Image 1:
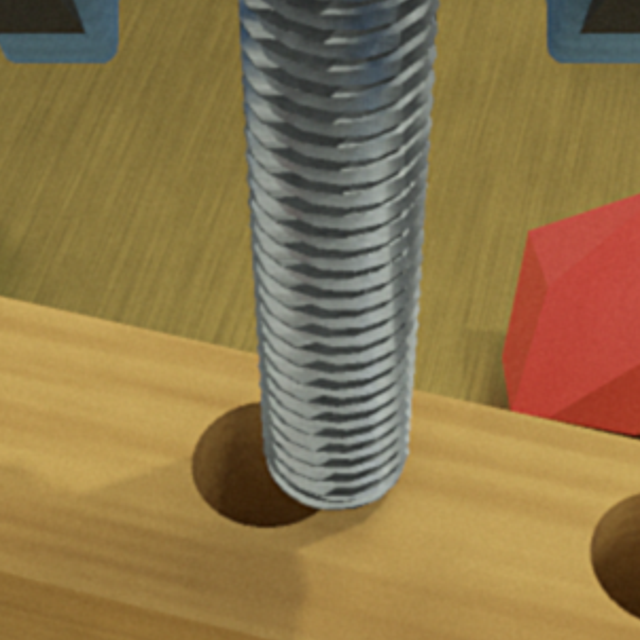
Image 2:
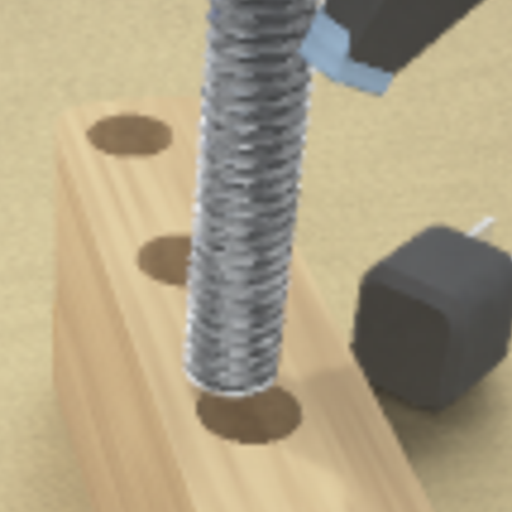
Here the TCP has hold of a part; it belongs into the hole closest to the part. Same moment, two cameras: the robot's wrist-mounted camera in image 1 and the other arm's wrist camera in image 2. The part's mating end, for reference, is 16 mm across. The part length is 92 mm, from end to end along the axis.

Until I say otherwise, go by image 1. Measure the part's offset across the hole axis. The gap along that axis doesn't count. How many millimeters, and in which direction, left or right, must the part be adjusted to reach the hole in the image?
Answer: 7.5 mm, left
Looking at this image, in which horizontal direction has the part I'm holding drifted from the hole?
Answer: To the right.
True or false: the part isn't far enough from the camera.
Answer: True
